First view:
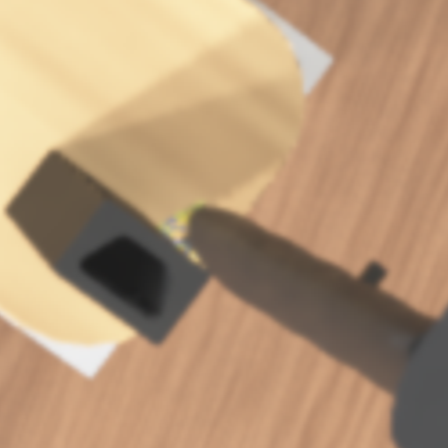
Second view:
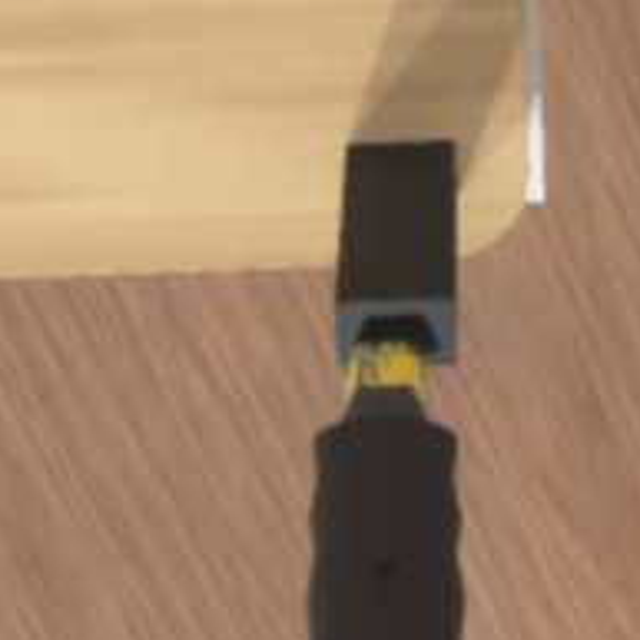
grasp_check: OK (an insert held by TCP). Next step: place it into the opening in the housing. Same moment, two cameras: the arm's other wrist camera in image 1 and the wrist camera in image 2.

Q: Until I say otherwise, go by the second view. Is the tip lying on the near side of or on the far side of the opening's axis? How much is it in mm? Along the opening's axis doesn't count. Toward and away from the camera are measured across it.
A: 5.4 mm to the near side
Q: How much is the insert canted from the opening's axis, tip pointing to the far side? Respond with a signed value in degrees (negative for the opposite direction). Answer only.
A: 3.0
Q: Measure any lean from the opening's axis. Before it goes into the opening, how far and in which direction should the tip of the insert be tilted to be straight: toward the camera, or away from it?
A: 3.0° toward the camera
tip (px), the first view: [207, 237]
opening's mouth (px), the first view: [132, 273]
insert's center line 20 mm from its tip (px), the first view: [291, 286]
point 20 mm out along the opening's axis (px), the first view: [188, 331]
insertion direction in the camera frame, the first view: [-0.29, -0.14, 0.95]
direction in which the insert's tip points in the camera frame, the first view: [-0.34, -0.11, 0.93]
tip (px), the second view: [384, 360]
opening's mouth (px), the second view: [396, 334]
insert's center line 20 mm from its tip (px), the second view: [385, 513]
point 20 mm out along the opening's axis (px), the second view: [390, 486]
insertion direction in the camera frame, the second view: [0.09, -0.56, 0.83]
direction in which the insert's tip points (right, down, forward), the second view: [0.07, -0.51, 0.86]
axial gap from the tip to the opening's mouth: 11.4 mm
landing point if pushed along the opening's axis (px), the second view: [387, 278]
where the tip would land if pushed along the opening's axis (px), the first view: [174, 210]
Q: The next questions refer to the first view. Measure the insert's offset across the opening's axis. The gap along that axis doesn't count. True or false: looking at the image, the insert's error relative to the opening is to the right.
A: True
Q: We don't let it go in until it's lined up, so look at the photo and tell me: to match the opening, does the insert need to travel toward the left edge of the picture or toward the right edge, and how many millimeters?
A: Toward the left edge, 3.1 mm
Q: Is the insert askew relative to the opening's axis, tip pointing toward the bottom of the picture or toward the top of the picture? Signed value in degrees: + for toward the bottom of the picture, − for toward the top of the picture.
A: 1.2
